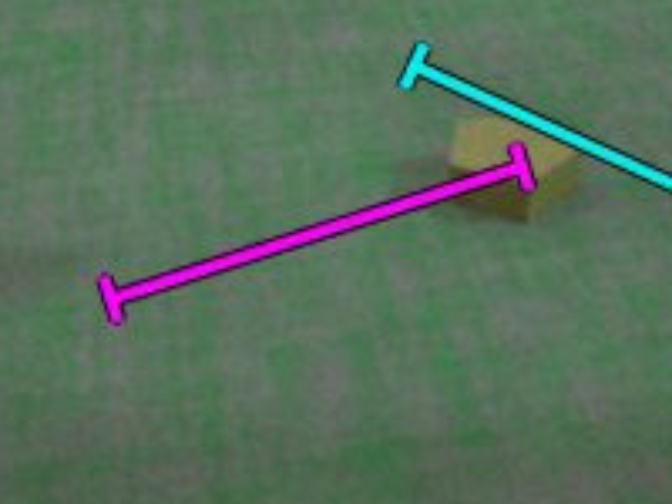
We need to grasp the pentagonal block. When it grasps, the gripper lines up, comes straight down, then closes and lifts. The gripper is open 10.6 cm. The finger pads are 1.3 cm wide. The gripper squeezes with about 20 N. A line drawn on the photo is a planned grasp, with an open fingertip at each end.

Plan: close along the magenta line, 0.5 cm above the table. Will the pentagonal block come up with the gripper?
No.
